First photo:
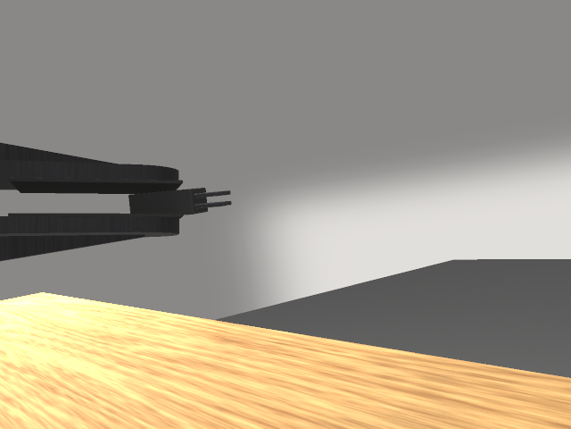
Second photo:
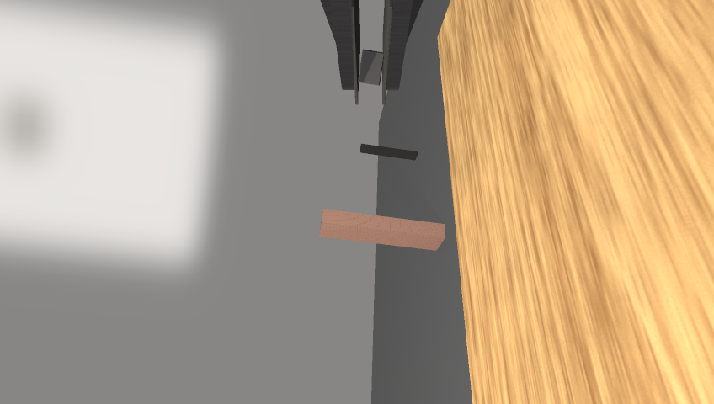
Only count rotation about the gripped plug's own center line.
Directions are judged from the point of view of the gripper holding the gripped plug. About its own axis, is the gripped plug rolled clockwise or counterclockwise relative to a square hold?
clockwise
